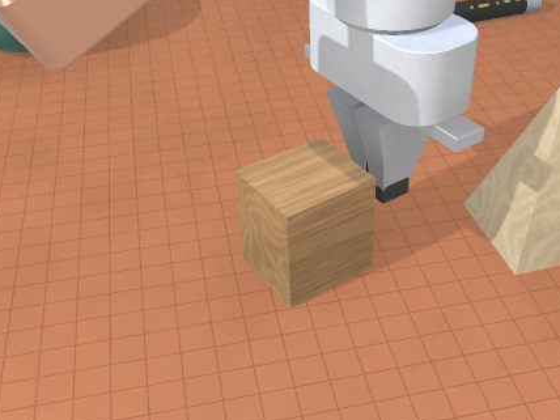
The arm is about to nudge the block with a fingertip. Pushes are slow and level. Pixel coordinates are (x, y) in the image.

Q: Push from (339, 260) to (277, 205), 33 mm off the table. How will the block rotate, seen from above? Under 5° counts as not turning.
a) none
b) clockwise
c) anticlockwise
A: b
